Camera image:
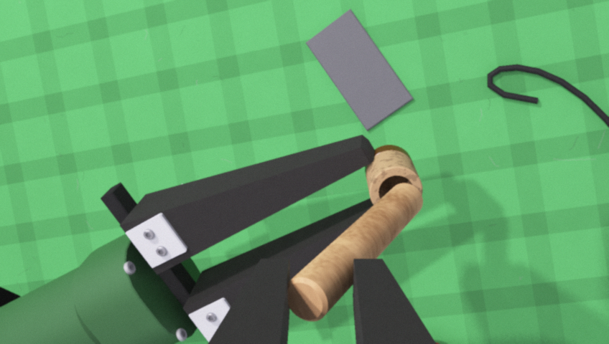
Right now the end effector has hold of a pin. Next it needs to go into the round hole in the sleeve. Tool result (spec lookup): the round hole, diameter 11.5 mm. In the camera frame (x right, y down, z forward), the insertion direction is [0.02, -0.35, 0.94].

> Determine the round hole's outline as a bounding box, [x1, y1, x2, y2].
[378, 175, 413, 207]
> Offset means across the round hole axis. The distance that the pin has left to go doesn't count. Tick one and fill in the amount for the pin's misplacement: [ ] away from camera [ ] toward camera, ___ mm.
Away from camera, 2.0 mm
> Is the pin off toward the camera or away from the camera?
away from the camera
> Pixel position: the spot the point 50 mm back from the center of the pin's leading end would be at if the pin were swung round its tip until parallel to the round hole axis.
x=434, y=277
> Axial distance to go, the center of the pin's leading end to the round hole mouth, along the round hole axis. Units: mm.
3.4 mm
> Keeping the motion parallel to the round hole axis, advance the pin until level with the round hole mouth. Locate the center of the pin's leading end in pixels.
x=405, y=194
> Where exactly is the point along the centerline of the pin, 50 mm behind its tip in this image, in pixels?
x=341, y=263
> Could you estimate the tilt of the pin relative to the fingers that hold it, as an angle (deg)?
27 degrees
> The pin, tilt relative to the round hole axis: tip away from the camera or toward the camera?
away
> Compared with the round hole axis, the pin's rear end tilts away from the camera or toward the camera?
toward
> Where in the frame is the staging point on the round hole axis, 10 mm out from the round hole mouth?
x=399, y=203
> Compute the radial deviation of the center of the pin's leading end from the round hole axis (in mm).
3.3 mm
